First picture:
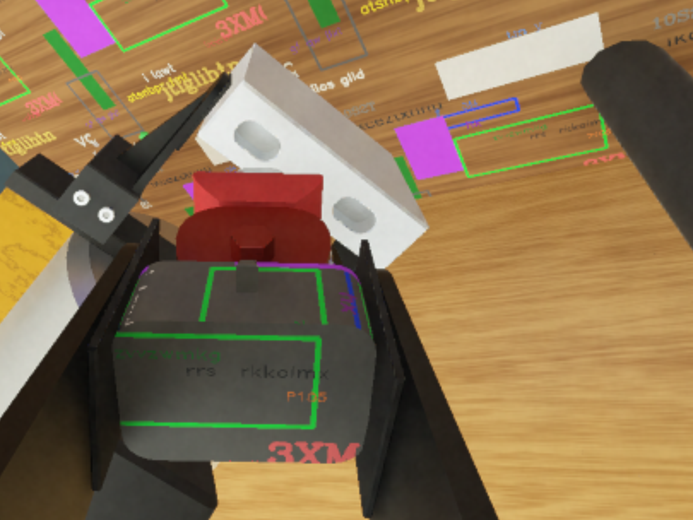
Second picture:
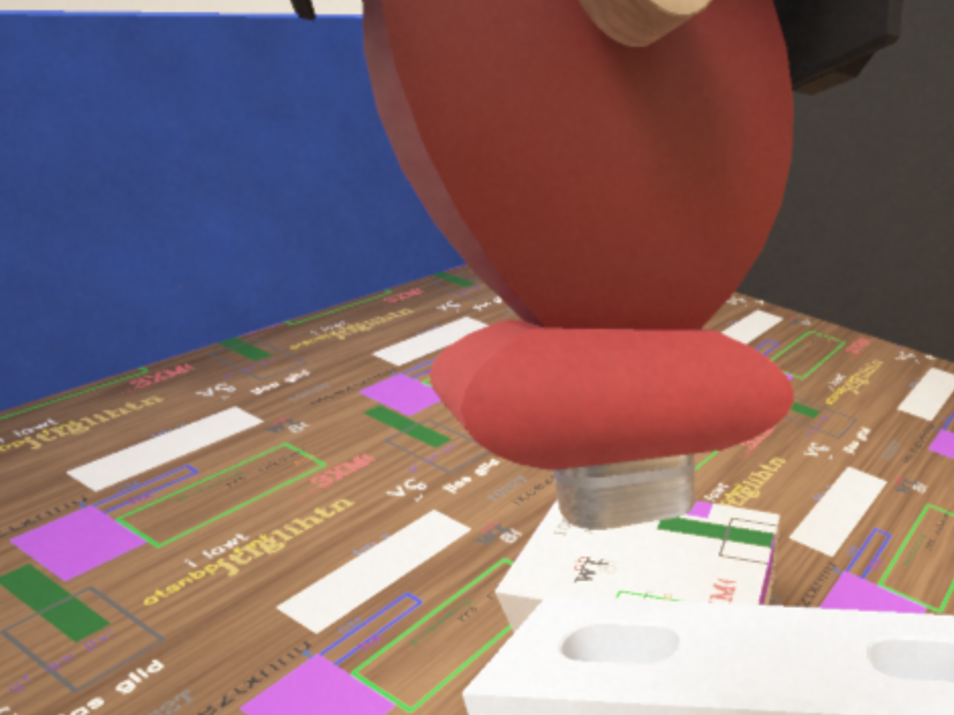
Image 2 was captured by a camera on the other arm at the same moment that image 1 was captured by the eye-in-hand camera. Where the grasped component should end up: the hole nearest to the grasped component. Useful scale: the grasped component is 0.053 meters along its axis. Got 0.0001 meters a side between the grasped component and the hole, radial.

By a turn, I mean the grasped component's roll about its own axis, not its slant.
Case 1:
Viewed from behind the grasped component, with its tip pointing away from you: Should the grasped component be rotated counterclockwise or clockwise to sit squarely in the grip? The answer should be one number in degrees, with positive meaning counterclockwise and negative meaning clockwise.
-4
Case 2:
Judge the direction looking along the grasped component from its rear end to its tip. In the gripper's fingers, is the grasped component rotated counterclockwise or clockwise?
Counterclockwise
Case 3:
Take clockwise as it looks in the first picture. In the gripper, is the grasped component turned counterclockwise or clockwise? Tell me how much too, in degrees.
4° counterclockwise
